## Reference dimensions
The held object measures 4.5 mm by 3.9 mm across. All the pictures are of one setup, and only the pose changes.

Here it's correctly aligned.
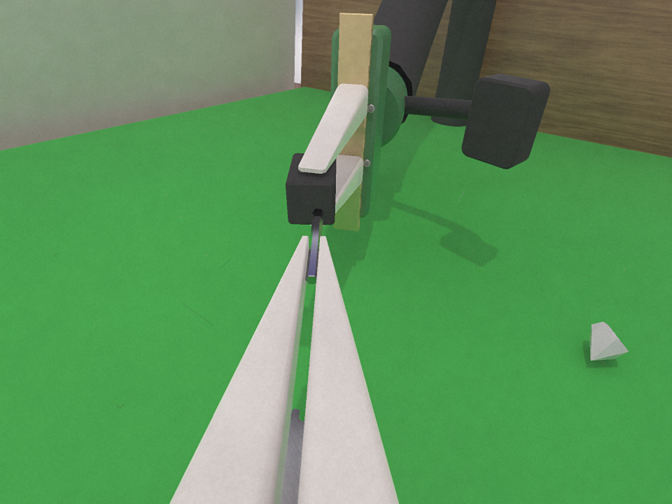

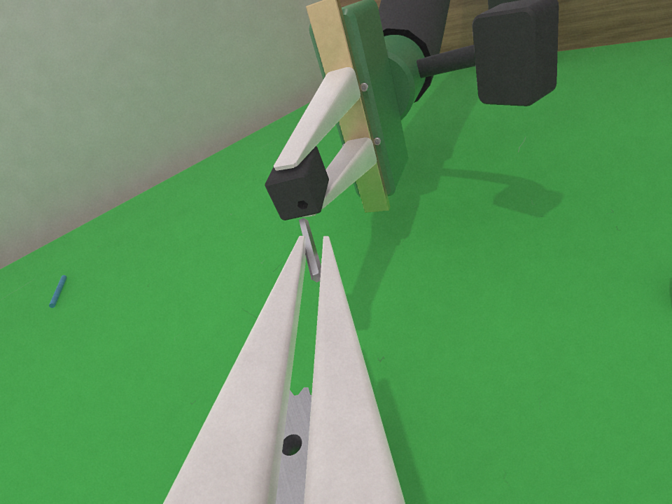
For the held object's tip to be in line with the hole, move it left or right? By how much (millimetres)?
2.3 mm left
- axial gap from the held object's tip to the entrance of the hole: 14.6 mm
